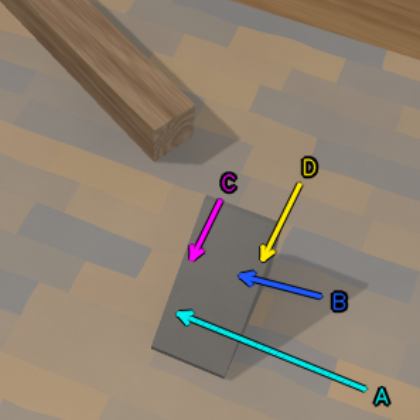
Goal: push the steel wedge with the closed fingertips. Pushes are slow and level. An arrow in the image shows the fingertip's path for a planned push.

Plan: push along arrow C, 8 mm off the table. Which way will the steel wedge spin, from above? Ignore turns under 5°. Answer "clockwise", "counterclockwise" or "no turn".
counterclockwise
